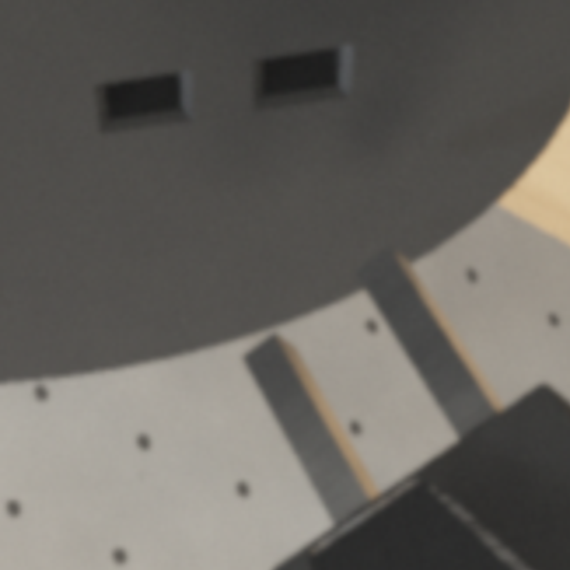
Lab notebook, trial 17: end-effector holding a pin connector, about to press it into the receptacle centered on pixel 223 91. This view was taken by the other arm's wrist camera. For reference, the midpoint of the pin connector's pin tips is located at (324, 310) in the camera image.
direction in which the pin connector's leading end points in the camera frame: [-0.25, -0.72, 0.65]
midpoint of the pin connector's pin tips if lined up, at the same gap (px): (239, 184)
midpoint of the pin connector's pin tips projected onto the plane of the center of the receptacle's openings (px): (308, 224)

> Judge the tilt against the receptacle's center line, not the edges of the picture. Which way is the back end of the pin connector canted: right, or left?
It's canted right.

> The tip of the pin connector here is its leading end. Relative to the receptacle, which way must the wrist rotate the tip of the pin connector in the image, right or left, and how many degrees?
Right, 16.1 degrees

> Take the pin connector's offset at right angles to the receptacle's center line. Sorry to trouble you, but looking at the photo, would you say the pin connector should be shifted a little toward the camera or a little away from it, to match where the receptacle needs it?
toward

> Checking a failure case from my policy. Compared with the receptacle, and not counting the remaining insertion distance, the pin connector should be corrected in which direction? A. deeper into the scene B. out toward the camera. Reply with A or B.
B

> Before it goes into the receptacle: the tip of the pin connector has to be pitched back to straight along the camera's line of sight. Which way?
Toward the lens

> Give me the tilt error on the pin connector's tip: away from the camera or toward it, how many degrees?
Away from the camera, 11.1°

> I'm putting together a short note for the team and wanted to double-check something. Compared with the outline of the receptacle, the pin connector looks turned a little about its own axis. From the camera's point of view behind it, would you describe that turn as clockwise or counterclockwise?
Counterclockwise

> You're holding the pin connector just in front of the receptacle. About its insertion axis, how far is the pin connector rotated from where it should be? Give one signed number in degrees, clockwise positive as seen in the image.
-29.5°
